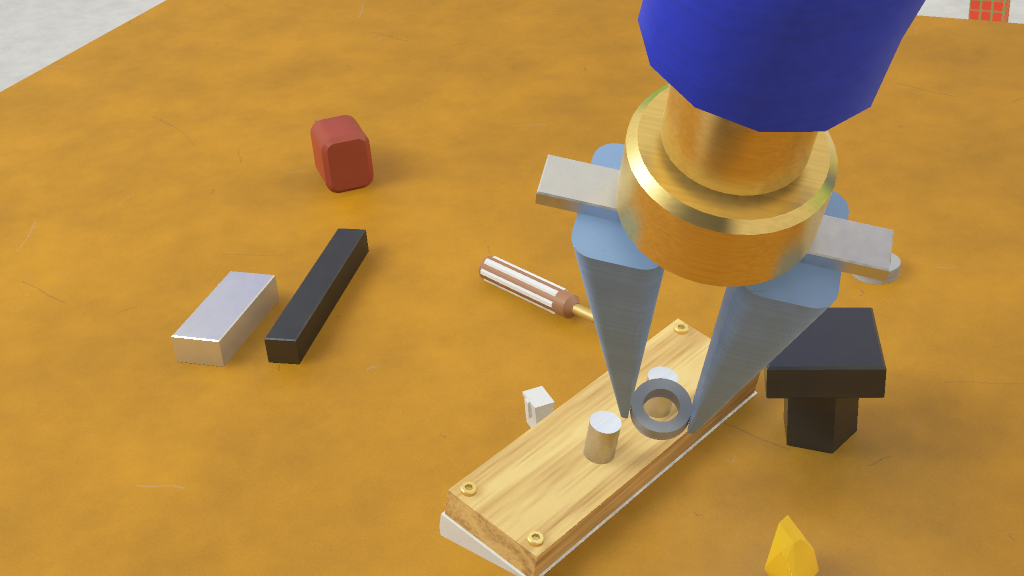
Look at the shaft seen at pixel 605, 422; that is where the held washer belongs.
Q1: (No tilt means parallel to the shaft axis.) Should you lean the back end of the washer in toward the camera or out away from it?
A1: away
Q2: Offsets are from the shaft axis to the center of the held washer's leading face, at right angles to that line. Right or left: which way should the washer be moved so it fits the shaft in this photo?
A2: left
